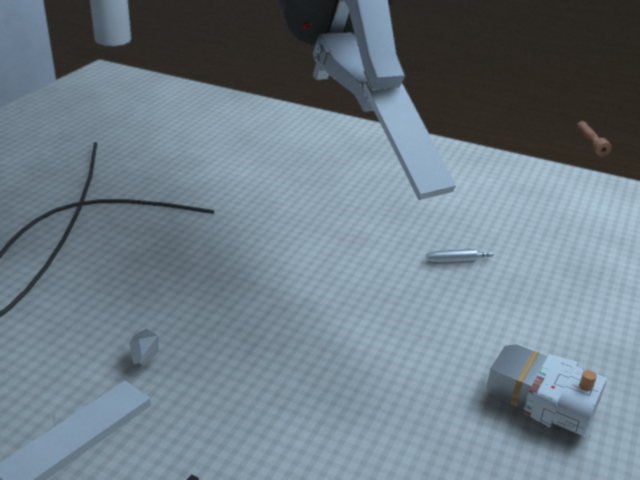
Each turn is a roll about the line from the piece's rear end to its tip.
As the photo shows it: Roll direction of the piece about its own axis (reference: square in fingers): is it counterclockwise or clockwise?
Counterclockwise
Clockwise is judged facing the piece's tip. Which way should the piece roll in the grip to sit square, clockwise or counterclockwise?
Clockwise
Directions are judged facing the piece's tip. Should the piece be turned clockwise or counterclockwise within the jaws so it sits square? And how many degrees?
Clockwise, 7°
